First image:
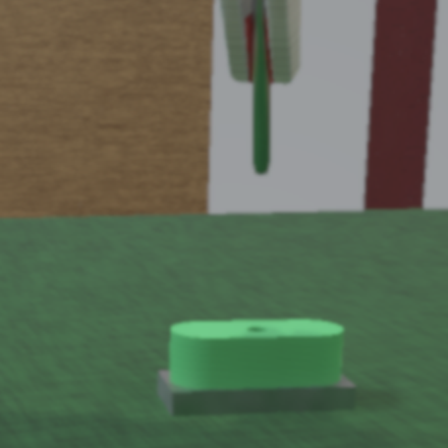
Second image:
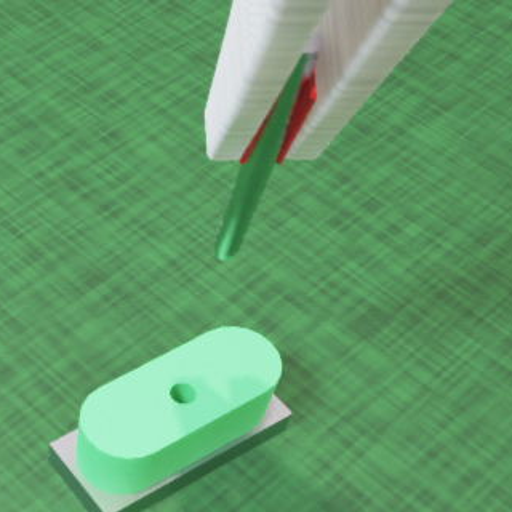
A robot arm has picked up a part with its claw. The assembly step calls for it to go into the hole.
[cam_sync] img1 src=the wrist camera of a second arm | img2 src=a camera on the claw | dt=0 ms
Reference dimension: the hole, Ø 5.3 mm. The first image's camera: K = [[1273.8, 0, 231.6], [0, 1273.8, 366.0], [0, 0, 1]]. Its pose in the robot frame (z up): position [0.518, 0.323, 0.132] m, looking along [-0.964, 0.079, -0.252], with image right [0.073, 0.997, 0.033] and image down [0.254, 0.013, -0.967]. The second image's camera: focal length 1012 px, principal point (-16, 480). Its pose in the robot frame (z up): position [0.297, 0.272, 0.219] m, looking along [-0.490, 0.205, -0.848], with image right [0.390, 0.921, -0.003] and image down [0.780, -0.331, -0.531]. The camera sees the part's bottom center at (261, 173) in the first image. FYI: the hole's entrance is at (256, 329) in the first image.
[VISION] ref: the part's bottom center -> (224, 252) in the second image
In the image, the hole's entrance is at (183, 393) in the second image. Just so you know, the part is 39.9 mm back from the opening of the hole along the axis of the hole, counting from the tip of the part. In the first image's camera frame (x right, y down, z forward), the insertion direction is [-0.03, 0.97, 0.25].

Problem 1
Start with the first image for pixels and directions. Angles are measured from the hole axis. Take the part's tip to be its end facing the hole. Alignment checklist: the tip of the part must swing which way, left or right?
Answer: left
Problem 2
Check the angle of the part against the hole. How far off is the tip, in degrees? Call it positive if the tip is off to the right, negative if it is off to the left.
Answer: +2°
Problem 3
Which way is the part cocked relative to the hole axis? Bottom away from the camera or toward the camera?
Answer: away
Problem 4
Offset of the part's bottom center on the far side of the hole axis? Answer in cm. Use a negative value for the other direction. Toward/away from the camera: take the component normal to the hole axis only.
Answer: -0.13
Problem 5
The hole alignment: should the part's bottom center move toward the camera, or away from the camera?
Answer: away
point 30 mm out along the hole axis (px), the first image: (261, 212)
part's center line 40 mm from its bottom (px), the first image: (261, 6)
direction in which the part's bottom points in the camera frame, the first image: [0.01, 0.92, 0.40]
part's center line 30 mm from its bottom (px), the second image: (274, 120)
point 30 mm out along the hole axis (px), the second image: (211, 288)
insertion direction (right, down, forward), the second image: [0.00, 0.53, 0.85]
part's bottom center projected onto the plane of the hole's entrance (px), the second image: (184, 399)
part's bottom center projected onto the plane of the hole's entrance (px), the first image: (255, 330)
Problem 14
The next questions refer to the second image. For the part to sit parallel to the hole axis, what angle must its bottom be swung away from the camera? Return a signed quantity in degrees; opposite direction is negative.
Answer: -9
